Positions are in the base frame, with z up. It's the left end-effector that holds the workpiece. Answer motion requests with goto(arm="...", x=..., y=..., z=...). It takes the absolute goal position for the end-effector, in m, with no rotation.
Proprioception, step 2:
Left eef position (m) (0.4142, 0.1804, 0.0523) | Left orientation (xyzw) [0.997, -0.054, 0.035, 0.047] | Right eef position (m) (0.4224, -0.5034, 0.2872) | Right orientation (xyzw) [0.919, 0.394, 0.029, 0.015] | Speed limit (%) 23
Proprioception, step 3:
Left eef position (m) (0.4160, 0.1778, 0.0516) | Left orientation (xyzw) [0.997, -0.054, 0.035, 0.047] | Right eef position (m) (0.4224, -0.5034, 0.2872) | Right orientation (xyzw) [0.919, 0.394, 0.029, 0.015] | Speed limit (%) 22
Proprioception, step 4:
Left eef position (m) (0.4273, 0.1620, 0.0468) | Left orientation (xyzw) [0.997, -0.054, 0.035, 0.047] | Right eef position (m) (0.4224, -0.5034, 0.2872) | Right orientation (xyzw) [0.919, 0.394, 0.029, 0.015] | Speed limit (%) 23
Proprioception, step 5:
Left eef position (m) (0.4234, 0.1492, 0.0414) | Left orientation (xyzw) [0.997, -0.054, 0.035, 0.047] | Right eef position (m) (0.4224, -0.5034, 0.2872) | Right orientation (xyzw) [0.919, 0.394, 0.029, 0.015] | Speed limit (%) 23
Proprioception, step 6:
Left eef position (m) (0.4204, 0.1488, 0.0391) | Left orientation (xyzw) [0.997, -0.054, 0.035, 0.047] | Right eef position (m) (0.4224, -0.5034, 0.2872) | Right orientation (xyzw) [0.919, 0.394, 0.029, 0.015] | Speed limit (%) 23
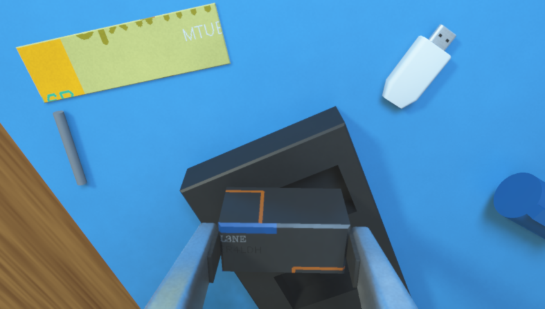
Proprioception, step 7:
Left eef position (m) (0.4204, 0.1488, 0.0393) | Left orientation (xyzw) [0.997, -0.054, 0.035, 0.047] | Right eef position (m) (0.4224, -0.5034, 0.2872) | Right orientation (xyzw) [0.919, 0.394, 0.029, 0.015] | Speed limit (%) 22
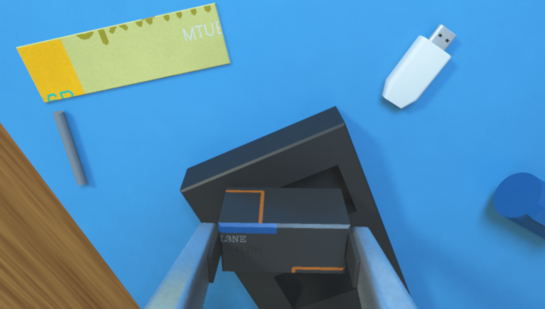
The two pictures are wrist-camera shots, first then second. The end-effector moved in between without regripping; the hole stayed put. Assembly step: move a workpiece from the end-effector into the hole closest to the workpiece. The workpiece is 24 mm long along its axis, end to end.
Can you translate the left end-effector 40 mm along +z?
goto(arm="left", x=0.4204, y=0.1488, z=0.0793)

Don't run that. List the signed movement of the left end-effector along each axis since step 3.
(0.0044, -0.0290, -0.0123)

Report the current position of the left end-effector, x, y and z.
(0.4204, 0.1488, 0.0393)
